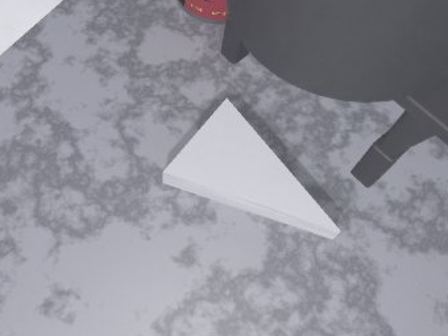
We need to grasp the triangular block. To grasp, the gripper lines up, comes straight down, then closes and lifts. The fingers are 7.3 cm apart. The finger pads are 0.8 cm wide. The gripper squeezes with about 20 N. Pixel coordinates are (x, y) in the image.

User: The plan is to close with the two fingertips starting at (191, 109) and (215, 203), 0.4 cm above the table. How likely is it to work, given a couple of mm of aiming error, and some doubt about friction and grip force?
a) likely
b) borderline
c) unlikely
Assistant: b
